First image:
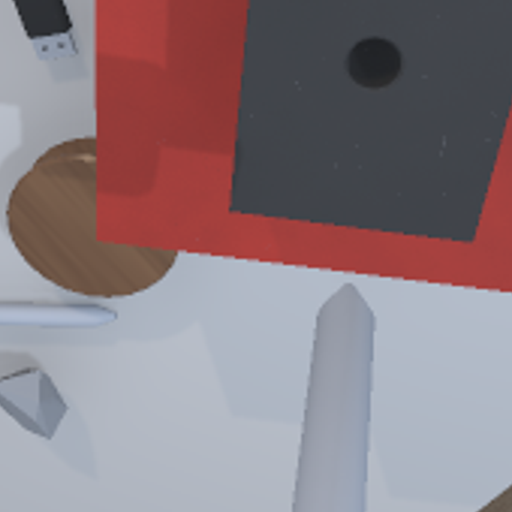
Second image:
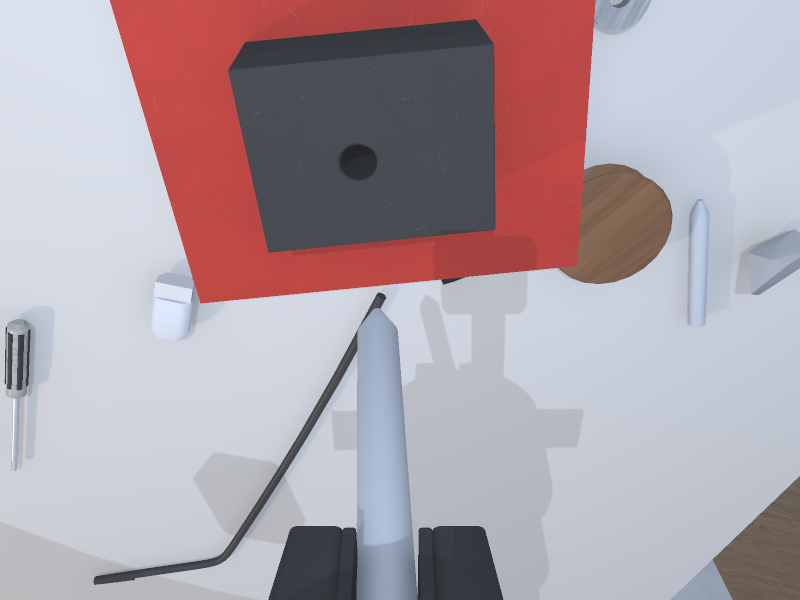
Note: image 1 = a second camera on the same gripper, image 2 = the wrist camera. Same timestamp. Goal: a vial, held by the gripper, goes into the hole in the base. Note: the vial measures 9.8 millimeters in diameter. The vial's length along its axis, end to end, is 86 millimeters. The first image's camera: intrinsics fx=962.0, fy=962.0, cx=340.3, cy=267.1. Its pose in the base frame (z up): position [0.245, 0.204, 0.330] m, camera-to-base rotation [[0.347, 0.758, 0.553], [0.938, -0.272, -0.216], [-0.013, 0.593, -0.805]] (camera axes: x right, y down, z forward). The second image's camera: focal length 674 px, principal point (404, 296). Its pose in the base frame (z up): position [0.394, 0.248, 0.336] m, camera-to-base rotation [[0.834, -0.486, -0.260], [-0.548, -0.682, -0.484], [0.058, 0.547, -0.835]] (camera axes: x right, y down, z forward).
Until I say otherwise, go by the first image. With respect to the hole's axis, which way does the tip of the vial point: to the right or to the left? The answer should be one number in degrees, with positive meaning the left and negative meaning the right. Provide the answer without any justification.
-3
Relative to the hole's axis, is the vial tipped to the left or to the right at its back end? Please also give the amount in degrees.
3 deg left
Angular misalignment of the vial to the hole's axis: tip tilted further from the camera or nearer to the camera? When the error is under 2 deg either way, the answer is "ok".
ok
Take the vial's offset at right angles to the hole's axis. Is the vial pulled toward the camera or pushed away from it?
pushed
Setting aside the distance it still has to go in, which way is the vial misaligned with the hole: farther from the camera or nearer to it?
Farther
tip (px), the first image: (348, 288)
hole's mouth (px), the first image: (374, 65)
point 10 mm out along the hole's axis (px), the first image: (374, 83)
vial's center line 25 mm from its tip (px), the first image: (339, 384)
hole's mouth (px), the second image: (358, 163)
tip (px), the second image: (376, 311)
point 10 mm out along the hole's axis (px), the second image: (358, 174)
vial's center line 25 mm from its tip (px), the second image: (379, 379)
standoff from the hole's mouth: 86 mm
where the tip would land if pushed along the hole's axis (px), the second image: (371, 176)
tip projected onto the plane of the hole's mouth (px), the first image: (350, 77)
